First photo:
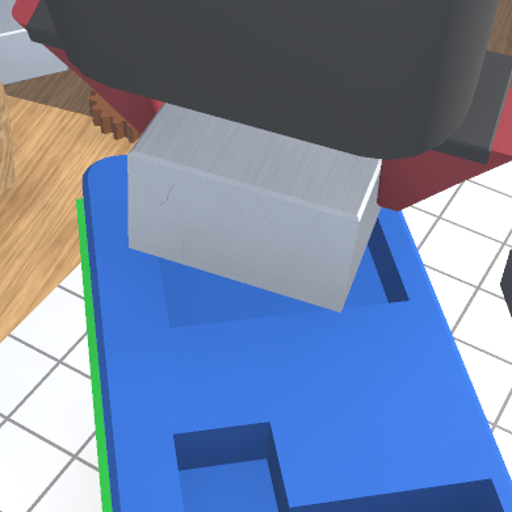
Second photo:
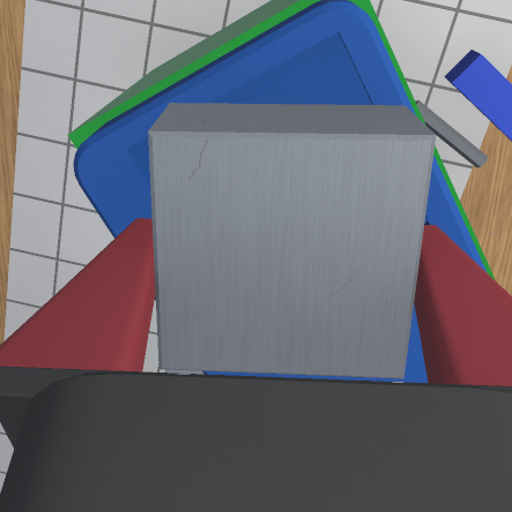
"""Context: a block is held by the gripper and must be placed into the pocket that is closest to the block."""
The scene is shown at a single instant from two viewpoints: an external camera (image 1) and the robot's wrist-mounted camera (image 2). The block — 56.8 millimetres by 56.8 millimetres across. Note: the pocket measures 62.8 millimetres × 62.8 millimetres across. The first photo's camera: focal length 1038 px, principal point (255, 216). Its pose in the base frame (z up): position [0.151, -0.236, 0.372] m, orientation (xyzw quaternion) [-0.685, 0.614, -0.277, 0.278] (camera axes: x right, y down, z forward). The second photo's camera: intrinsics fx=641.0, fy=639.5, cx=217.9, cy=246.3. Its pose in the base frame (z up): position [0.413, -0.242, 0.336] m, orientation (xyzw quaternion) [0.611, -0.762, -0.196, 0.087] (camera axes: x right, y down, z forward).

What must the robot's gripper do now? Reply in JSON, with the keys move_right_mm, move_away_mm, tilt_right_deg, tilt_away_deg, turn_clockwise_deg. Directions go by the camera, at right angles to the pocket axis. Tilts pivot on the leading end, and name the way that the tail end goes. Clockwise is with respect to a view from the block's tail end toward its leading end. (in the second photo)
{"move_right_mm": 0.0, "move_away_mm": -1.7, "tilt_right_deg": -2, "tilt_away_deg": 1, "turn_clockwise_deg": -29}

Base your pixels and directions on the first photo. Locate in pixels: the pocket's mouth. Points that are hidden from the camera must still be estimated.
(268, 229)

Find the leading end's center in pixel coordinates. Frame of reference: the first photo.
(268, 210)

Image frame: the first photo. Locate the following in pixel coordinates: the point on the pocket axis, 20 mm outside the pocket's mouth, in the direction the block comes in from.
(272, 175)

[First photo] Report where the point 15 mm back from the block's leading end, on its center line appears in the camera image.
(272, 169)

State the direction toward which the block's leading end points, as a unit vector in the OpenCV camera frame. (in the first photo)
[-0.08, 0.72, 0.69]

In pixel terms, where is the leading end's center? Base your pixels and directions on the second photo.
(281, 212)

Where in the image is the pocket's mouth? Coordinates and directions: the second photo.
(282, 195)

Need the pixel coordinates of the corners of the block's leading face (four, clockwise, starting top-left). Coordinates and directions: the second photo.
(174, 106), (399, 108), (378, 308), (180, 302)

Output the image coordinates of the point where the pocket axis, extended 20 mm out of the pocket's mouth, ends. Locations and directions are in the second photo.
(281, 222)

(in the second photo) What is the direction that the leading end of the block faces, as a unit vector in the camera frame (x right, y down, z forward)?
[0.07, -0.39, 0.92]

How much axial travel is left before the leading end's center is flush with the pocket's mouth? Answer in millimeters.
8.4 mm

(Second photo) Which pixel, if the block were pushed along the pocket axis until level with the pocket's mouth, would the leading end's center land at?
(282, 201)

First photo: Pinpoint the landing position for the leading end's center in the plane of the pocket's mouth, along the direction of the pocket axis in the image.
(266, 233)
